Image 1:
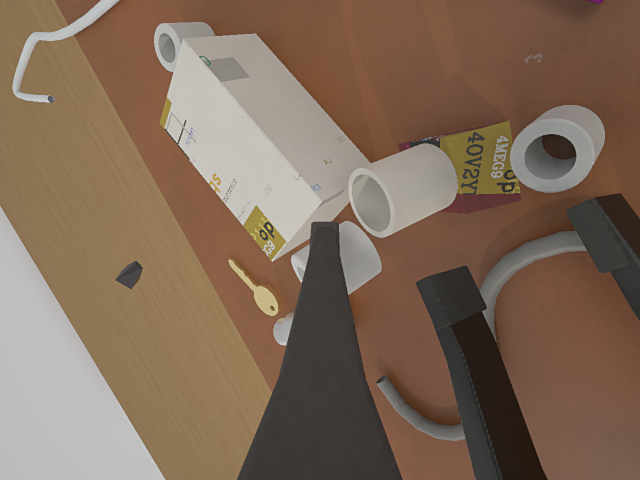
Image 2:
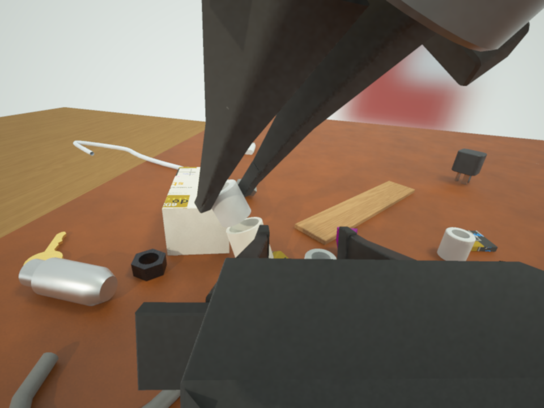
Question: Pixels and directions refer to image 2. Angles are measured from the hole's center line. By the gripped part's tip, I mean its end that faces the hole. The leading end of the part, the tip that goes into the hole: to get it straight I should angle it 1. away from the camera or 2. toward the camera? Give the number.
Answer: 2
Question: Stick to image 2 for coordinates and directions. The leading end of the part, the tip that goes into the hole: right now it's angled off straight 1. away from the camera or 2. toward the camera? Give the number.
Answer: 1
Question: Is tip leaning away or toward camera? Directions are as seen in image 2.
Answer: away
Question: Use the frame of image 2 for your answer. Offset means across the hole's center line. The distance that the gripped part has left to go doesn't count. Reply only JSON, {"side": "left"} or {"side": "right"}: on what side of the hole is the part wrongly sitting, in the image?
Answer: {"side": "left"}
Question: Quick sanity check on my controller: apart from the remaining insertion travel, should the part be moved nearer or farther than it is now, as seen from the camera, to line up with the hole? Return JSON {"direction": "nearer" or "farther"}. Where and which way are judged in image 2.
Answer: {"direction": "farther"}
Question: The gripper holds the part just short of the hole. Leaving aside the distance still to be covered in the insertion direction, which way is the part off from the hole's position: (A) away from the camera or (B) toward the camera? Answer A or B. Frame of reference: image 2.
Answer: B
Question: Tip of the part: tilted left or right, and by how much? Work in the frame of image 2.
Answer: Right by 10°
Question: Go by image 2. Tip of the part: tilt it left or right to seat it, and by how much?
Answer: Left by 10°
